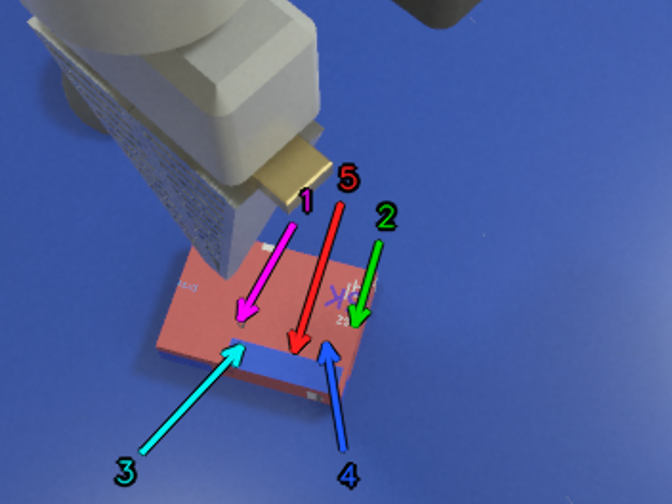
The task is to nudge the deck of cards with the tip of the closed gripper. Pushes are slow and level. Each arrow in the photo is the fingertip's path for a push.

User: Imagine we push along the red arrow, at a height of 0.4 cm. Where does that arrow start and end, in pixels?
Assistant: From (340, 204) to (294, 350)

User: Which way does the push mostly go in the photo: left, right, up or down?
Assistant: down

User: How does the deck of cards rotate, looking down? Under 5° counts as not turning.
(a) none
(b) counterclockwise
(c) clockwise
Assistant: c
